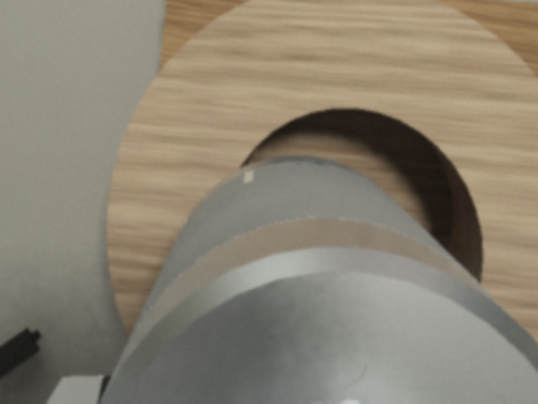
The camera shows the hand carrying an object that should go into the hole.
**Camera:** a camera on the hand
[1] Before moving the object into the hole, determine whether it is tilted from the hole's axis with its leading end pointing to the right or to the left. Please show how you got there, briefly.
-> Leading end at (297, 293)
50 mm back along its center line: (312, 378)
If it were straight, that would be at (284, 382)
The difference has a component of 28.3 px to the right
At about 6.5 px/mm, that's 28.3 / 6.5 = 4.4 mm
Its back end leans asin(4.4 / 50) = 5° that way, so its leading end points to the left
Final answer: Left
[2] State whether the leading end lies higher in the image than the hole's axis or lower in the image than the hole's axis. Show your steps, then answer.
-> Leading end at (297, 293), hole at (349, 243)
Gap along the axis ≈ 6.9 mm
Pushed straight in, it lands at (299, 284)
Its miss has a component of 42.1 px toward the bottom of the picture
Scale that way ≈ 4.9 px/mm
Offset = 42.1 / 4.9 = 8.6 mm
Final answer: Lower
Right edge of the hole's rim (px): (483, 246)
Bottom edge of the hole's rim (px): (352, 388)
